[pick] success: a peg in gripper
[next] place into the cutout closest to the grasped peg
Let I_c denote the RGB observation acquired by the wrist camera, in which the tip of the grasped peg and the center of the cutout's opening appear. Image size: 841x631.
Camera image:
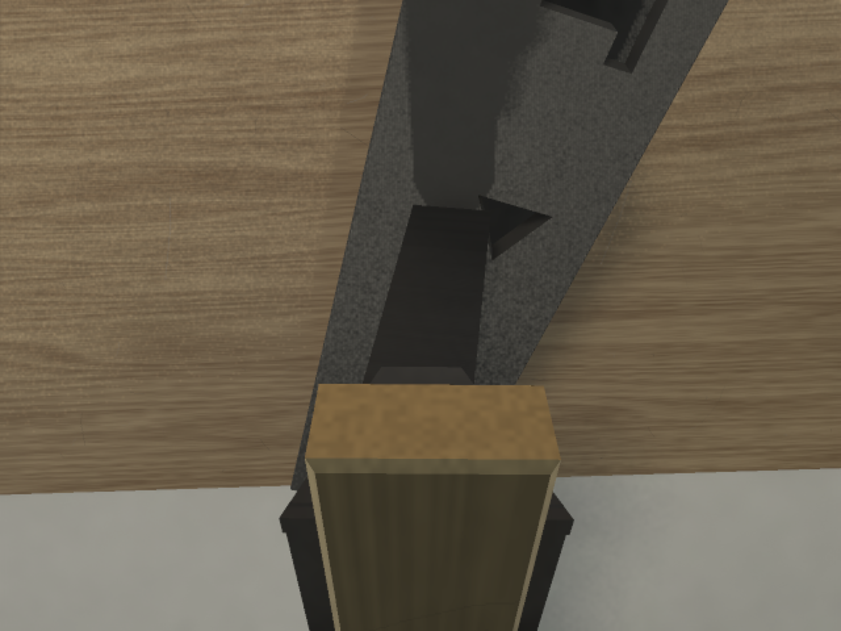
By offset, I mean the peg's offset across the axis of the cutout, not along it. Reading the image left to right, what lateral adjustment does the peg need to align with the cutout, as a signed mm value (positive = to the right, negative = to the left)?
+13 mm

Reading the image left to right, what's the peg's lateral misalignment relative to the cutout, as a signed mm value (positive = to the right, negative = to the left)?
-13 mm

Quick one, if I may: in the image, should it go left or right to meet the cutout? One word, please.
right

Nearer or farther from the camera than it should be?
nearer

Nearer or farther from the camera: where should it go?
farther

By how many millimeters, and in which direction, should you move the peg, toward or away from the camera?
2 mm away from the camera

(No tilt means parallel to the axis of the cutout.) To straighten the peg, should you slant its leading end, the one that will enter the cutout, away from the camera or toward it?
away

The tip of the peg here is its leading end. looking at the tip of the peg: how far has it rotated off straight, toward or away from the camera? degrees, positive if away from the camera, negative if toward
-4°

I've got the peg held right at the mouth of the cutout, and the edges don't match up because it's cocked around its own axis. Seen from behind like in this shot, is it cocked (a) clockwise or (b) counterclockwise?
b

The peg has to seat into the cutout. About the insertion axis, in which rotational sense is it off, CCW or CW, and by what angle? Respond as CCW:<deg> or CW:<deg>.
CCW:15

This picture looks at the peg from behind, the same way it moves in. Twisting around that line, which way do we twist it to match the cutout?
Clockwise.

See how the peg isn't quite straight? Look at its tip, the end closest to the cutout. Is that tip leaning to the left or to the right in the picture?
Right
